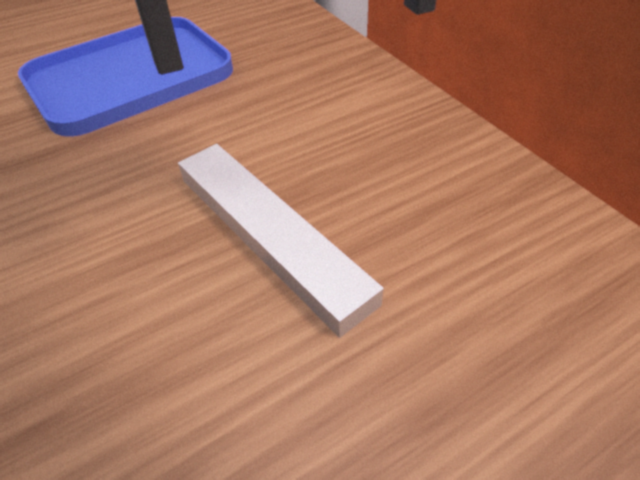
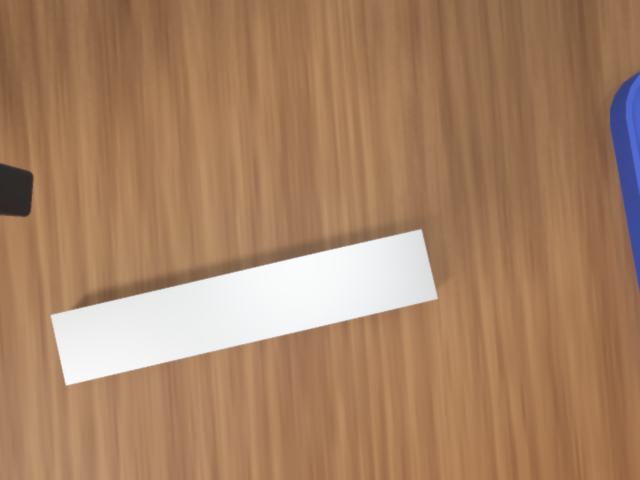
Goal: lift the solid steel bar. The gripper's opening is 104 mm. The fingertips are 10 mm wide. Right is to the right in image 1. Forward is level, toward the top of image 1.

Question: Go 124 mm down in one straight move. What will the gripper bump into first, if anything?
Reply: Nothing
